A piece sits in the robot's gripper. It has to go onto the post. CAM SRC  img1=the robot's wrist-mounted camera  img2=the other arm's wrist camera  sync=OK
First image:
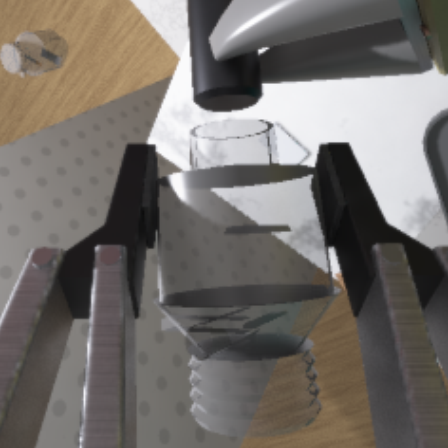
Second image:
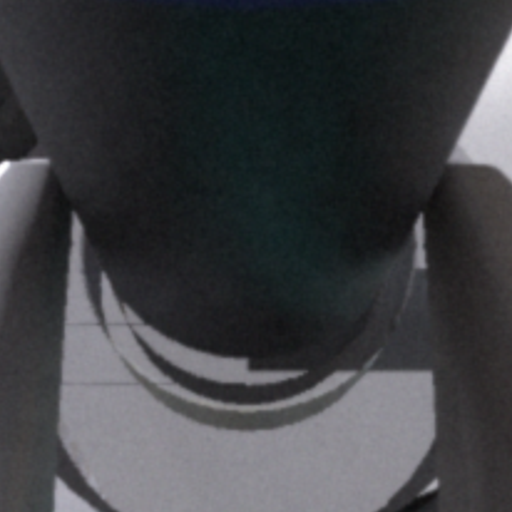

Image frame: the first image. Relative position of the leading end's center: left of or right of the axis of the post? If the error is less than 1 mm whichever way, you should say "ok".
ok
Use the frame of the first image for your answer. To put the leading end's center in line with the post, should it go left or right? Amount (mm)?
0.1 mm left
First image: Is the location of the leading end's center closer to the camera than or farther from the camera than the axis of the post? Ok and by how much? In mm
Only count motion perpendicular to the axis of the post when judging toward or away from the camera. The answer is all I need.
0.0 mm
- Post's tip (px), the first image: (228, 103)
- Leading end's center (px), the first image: (231, 129)
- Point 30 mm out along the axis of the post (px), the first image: (237, 200)
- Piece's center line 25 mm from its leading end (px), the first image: (238, 212)
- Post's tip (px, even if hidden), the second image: (248, 209)
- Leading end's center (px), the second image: (248, 241)
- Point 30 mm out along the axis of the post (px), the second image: (247, 298)
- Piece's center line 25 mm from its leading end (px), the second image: (247, 306)
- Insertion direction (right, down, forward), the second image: [0.00, -0.26, -0.96]
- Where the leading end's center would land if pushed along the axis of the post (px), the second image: (248, 210)
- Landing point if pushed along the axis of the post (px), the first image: (228, 103)
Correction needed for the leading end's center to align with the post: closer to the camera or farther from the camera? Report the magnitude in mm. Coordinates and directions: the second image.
0.1 mm farther
